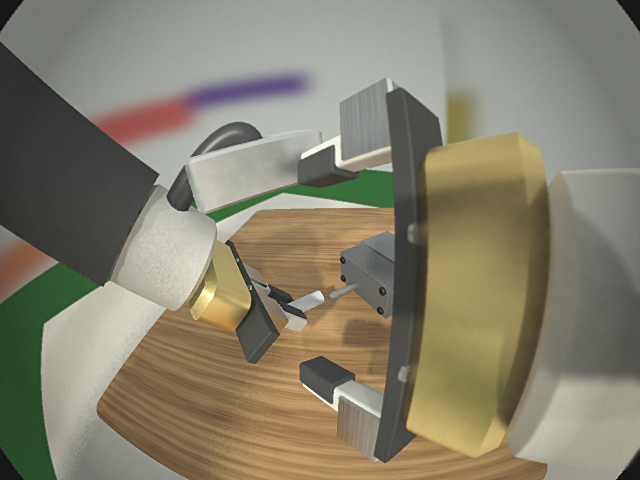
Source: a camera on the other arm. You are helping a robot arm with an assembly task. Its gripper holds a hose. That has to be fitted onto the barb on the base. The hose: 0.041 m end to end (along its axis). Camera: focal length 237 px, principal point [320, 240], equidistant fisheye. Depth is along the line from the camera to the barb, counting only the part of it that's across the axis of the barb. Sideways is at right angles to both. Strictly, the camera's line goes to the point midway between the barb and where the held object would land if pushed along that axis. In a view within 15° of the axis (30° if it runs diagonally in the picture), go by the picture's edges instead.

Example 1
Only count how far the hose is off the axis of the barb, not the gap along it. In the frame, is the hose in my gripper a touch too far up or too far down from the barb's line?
up
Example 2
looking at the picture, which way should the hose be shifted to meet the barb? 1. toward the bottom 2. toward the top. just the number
1
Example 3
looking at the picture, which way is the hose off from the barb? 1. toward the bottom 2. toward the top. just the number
2
